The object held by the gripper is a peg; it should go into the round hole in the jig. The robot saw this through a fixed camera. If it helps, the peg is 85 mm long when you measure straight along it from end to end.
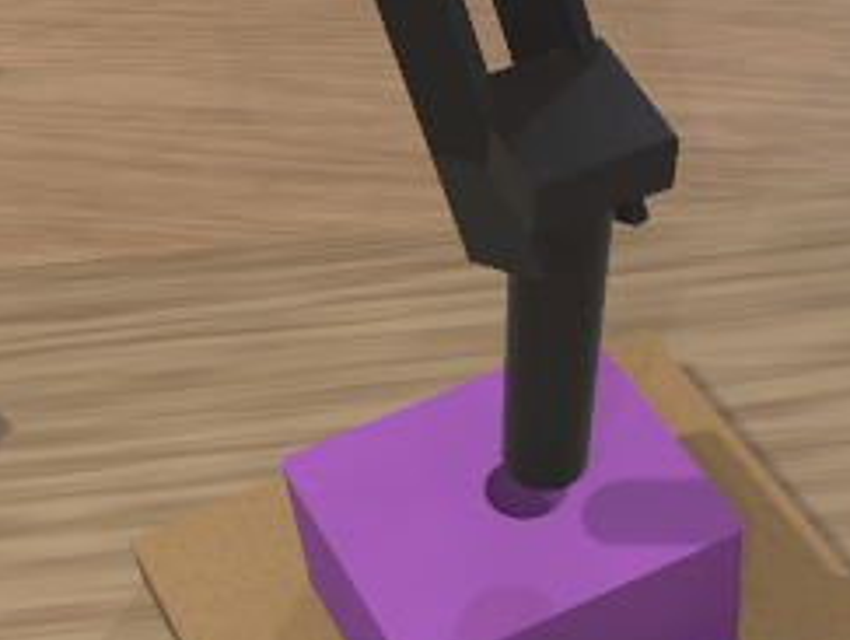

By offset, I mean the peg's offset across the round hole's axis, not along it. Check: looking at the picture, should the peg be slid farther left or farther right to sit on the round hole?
Farther left
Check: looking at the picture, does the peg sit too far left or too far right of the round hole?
Too far right
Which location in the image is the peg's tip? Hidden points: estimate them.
(544, 455)
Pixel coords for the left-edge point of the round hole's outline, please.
(484, 491)
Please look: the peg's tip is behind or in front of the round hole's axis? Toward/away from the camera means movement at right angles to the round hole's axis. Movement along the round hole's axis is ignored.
in front
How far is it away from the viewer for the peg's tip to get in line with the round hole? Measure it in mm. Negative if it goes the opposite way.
10
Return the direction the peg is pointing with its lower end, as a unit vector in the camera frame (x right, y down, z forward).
[-0.07, 0.54, 0.84]
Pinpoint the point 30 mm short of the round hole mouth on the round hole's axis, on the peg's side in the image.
(515, 375)
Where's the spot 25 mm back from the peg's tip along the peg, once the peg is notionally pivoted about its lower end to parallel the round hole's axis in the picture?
(536, 356)
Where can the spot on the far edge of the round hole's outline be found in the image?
(523, 456)
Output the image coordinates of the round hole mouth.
(526, 487)
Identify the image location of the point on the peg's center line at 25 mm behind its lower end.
(551, 368)
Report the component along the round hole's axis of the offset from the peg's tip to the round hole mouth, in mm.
19 mm
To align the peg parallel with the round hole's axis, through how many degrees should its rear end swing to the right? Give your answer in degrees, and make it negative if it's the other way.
-5
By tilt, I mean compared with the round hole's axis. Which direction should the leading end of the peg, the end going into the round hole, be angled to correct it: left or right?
right
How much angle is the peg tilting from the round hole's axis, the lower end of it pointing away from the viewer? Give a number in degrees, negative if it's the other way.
7
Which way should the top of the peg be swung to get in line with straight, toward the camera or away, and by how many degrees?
Away from the camera, 7°
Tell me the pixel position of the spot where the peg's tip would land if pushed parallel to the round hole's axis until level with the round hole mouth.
(550, 522)
